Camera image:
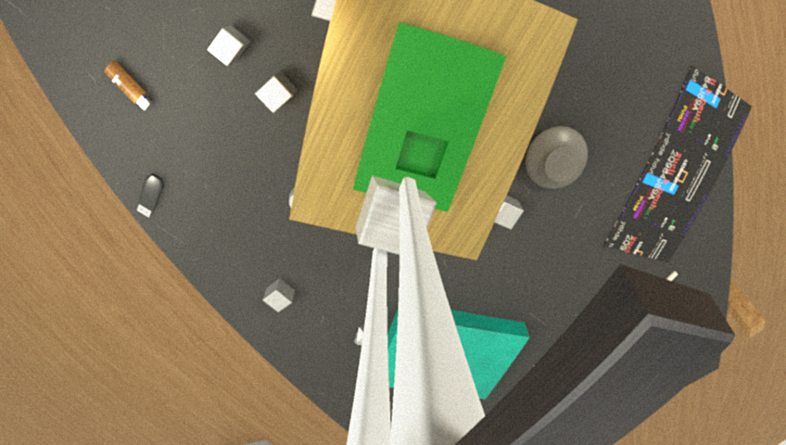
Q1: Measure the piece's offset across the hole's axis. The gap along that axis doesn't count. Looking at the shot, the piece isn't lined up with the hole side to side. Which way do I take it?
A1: Right
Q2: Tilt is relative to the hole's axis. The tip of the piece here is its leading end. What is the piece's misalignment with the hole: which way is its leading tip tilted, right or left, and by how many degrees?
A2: Left, 9 degrees
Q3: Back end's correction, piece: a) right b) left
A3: b
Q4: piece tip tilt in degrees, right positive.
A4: -9
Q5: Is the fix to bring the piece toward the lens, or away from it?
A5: Away from the lens, 7 mm.
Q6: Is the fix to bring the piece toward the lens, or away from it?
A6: Away from the lens, 7 mm.
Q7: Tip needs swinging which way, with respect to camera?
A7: Toward the camera.
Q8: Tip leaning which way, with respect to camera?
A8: Away from the camera.
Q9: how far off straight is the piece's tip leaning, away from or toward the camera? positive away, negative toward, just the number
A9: +15°
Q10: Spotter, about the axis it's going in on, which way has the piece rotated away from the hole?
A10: Clockwise
